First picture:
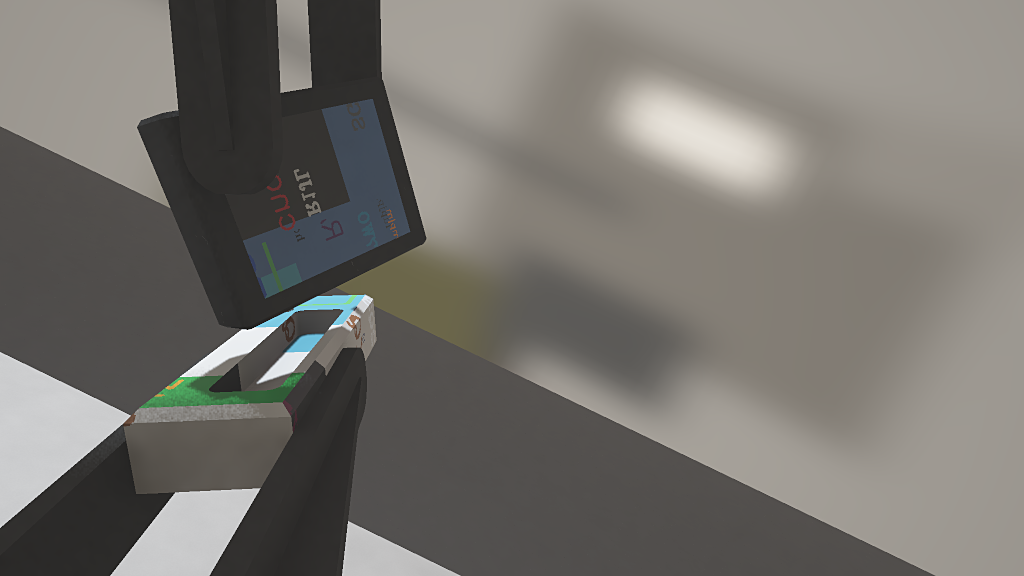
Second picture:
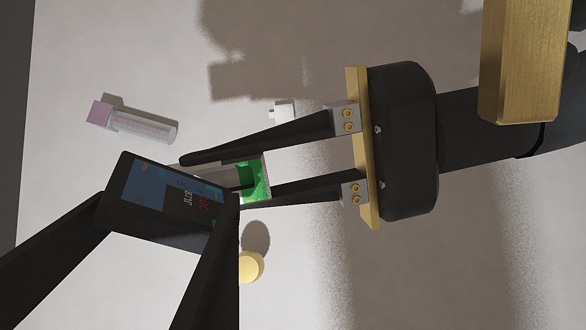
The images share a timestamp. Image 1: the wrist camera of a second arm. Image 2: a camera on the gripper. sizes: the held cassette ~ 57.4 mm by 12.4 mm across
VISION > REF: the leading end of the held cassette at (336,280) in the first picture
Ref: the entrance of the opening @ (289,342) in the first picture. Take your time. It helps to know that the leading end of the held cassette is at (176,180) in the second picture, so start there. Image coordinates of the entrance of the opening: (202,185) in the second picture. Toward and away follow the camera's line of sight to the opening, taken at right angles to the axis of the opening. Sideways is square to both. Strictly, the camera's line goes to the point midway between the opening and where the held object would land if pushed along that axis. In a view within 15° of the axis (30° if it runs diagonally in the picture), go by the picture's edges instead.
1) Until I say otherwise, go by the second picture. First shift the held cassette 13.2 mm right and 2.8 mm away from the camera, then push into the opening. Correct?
No. Swing the held cassette's back end 11° left and 6° toward the camera, pivoting on its leading end. Roll it 39° counterclockwise, as seen from its back end. Then make that move, and push it straight in.
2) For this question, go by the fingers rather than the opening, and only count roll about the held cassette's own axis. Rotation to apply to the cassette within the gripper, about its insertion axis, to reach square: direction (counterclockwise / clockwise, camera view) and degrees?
counterclockwise, 30°
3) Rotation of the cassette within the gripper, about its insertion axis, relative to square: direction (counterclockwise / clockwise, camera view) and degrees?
clockwise, 30°
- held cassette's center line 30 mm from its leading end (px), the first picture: (296,161)
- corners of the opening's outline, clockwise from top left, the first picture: (204,392), (296,310), (345,308), (277,389)
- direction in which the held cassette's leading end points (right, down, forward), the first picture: [0.21, 0.92, 0.32]
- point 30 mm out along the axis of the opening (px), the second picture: (193,208)
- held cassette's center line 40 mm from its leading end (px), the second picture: (171,228)
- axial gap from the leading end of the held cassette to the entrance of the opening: 13.0 mm
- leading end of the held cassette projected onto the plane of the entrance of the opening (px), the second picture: (181,172)
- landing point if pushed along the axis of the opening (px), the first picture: (341,329)
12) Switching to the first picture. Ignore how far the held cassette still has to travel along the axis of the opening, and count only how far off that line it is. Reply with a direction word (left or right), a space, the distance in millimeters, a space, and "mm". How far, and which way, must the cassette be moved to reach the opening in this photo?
left 12.4 mm
